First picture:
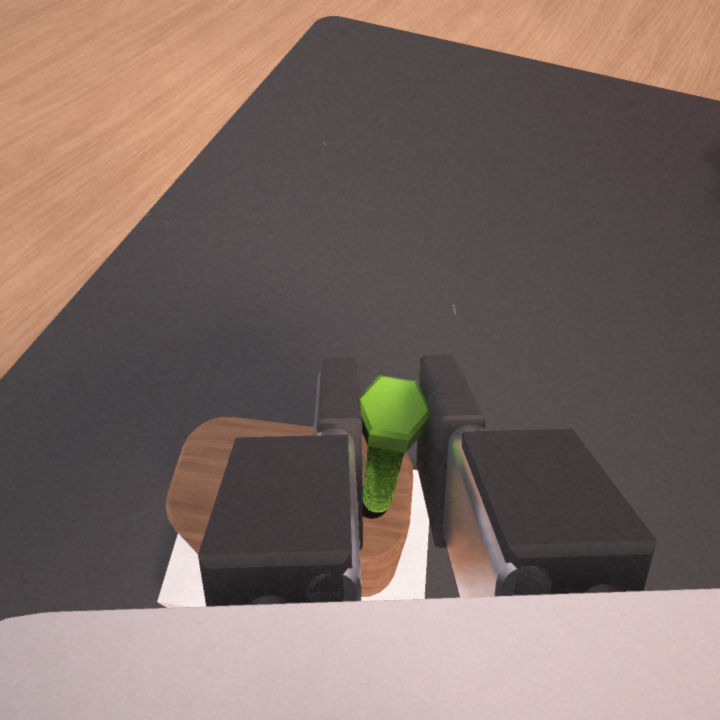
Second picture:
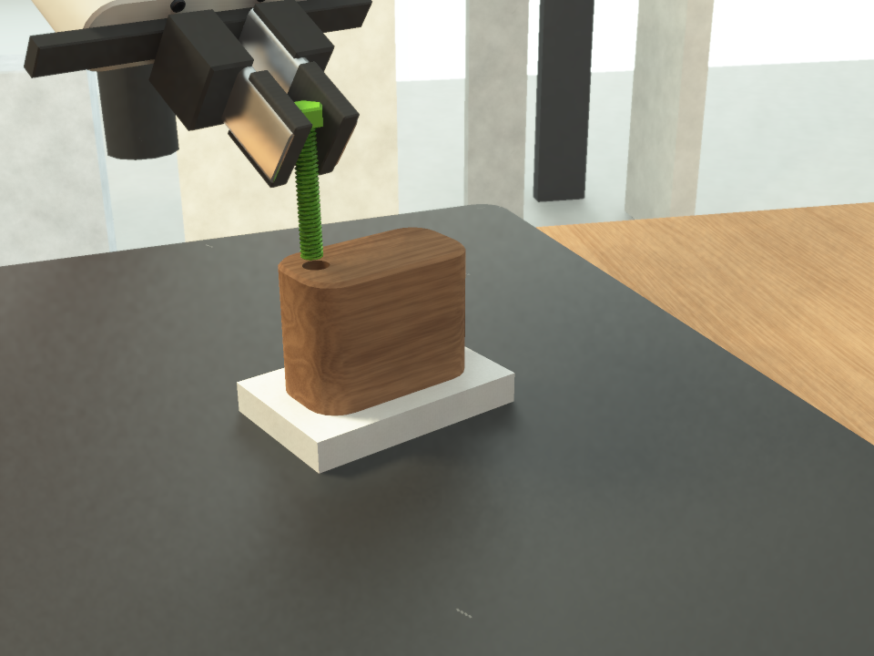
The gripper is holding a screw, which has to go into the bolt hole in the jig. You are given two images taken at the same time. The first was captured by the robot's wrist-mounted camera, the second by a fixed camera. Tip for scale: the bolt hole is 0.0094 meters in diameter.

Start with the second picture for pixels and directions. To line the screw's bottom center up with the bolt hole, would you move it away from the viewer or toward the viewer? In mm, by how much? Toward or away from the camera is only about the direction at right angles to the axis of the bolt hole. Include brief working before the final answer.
The second picture: bottom at (312, 256), bolt hole at (316, 265)
The first picture: bottom at (377, 498), bolt hole at (371, 501)
Let g be the gap along the axis, d the offset away from the second picture's camera, and s the offset to the right in the second picture
s ≈ -1.2 mm
In the second picture it looks 3.0 mm out along the axis: 0.94 g + 0.35 d = 3.0
In the first picture it looks 1.0 mm out along the axis: 0.32 g - 0.81 d + 0.49 s = 1.0
Solving: g = 3.4 mm, d = -0.6 mm
=> away, 0.6 mm
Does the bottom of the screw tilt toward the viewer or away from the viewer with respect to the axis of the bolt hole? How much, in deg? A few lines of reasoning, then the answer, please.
Bottom at (312, 256)
50 mm back along its center line: (302, 109)
If it were straight, that would be at (304, 109)
The difference has a component of 0.4 px toward the viewer
At about 0.7 px/mm, that's 0.4 / 0.7 = 0.6 mm
Its upper end leans asin(0.6 / 50) = 1° that way, so its bottom points away from the viewer
=> away, 1°
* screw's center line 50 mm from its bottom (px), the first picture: (393, 408)
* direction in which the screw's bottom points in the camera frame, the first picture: [-0.03, 0.54, 0.84]
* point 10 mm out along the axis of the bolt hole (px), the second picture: (314, 237)
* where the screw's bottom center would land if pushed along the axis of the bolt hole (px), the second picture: (312, 266)
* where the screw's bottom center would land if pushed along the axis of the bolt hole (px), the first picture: (376, 502)
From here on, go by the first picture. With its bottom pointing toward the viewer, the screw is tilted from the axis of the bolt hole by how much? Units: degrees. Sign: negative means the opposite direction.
0
